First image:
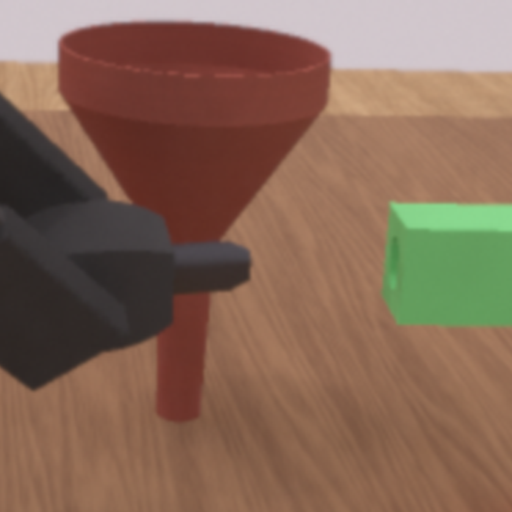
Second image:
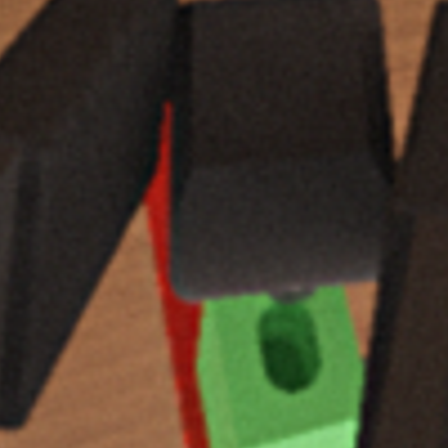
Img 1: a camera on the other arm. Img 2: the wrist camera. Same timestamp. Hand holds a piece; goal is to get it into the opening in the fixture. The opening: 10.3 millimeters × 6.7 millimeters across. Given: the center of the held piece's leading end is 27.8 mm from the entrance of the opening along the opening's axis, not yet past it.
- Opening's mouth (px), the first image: (393, 262)
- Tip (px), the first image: (248, 264)
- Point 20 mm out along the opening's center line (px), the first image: (289, 261)
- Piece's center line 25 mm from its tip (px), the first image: (113, 273)
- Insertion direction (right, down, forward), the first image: [0.99, 0.02, 0.14]
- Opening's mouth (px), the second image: (289, 345)
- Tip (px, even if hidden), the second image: (290, 266)
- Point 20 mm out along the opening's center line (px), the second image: (303, 287)
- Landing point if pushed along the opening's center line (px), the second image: (271, 349)
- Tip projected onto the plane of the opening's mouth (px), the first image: (396, 266)
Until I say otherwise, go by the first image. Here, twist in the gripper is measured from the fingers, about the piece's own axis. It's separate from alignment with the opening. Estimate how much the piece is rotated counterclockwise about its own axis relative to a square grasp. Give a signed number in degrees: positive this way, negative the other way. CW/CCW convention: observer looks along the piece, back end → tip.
15
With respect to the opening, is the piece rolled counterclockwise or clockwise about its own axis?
Clockwise
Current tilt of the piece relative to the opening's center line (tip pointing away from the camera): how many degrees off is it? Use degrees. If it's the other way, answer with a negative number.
4
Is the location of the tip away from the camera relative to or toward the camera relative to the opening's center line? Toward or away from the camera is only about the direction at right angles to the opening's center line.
Toward
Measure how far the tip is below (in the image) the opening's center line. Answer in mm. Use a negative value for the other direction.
1
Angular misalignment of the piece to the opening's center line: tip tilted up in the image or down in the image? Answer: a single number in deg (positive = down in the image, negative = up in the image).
-5
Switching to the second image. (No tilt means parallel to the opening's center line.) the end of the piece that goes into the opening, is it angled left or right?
right
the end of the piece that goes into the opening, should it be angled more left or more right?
left
